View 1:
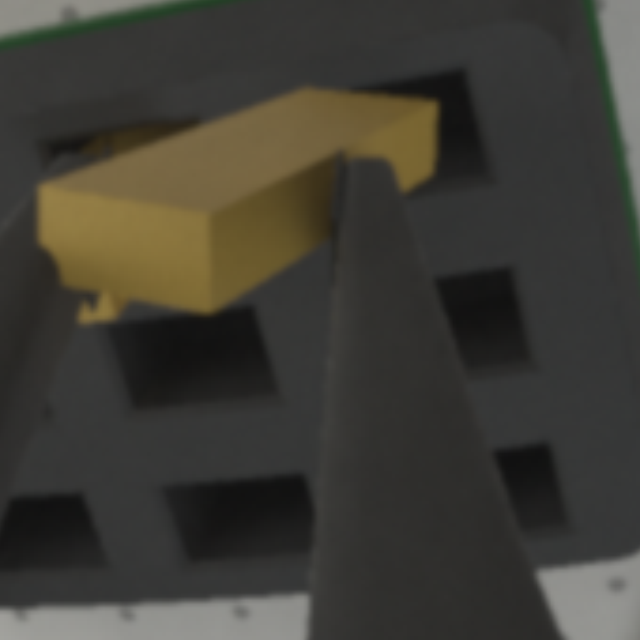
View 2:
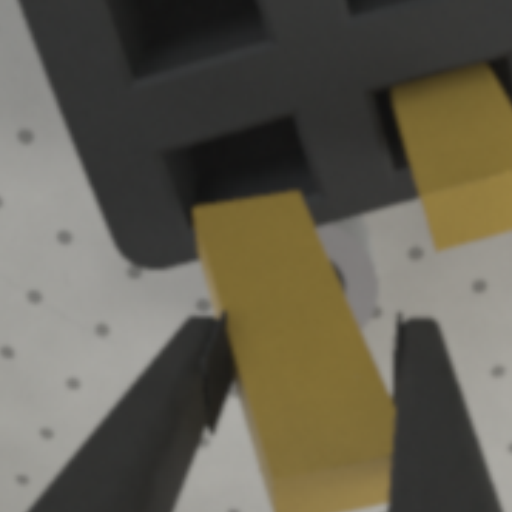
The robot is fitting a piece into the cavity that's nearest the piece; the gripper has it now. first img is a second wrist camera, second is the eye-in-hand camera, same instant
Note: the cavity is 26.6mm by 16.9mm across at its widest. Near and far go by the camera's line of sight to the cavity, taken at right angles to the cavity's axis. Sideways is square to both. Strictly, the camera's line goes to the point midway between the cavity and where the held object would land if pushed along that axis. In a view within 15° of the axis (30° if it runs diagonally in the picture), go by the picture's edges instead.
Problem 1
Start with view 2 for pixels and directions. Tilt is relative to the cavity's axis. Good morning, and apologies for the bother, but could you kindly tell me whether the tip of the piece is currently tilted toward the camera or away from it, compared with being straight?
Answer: Toward
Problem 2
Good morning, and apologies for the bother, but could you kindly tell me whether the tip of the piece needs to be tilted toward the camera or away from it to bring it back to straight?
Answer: Away
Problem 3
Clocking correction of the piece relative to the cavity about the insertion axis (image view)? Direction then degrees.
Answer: CCW 14 deg
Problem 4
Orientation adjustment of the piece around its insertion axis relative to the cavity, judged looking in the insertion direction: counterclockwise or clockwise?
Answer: counterclockwise
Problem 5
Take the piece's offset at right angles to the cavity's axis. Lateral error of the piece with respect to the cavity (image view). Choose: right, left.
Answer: Right
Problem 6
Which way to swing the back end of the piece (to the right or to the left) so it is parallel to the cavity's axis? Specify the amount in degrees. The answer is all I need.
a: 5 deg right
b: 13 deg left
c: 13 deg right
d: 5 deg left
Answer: b
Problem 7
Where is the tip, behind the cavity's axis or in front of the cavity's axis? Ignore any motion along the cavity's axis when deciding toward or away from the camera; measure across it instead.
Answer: Behind
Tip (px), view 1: (369, 130)
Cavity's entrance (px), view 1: (389, 139)
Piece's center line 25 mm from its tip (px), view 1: (297, 164)
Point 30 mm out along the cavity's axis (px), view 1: (354, 216)
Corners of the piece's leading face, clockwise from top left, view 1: (306, 88), (436, 101), (433, 172), (304, 156)
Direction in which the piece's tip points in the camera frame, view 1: [0.36, -0.09, 0.93]
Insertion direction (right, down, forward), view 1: [0.16, -0.24, 0.96]
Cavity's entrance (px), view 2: (239, 176)
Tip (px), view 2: (248, 221)
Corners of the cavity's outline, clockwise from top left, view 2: (160, 156), (293, 117), (318, 196), (189, 232)
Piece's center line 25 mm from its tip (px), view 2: (276, 303)
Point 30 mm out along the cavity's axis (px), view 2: (233, 249)
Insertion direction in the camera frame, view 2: [-0.13, -0.42, 0.90]
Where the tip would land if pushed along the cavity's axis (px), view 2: (249, 199)
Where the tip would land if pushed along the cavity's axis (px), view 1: (379, 108)
